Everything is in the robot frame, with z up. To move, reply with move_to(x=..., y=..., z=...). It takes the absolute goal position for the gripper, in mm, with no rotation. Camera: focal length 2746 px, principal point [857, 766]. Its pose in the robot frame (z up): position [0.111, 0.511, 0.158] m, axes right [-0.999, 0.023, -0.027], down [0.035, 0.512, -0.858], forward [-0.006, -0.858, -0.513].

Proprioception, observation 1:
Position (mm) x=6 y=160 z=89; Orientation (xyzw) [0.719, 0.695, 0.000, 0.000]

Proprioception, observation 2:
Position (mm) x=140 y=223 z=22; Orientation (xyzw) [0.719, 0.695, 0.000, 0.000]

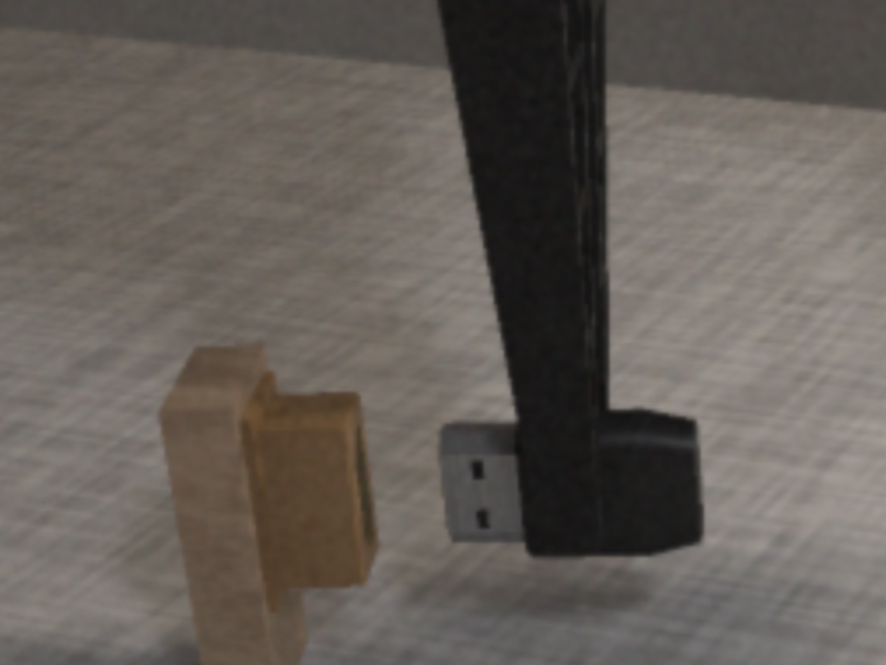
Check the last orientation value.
[0.719, 0.695, 0.000, 0.000]
